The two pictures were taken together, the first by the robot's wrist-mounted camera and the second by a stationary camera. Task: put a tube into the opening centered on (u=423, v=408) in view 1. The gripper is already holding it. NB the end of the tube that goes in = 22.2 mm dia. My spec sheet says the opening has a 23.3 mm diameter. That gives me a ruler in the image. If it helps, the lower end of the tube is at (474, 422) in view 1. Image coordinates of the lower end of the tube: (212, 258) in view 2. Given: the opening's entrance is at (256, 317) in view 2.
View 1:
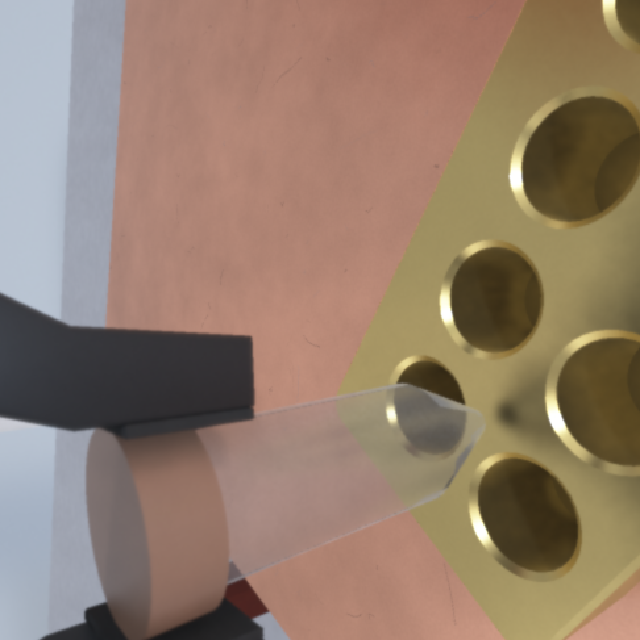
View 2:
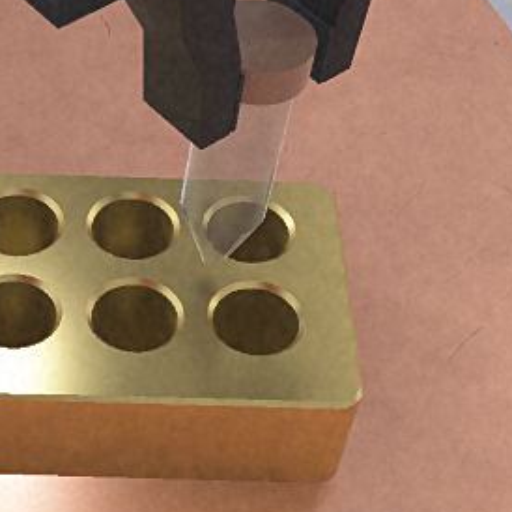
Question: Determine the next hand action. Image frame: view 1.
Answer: Swing the tube's tail end 2° up in the image, pivoting on its tip. Shift the tube 5.4 mm up in the image and 18.7 mm away from the camera. Then push it straight in.
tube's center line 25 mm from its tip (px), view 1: (389, 447)
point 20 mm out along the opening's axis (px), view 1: (362, 419)
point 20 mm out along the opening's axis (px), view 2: (267, 267)
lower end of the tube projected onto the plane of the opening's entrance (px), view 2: (209, 272)
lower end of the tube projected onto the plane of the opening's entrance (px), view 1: (491, 418)
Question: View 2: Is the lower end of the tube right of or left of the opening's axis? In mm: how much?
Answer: 14.6 mm left
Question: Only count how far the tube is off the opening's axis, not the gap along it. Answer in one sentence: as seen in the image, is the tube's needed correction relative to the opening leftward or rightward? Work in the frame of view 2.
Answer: Its needed correction is rightward.
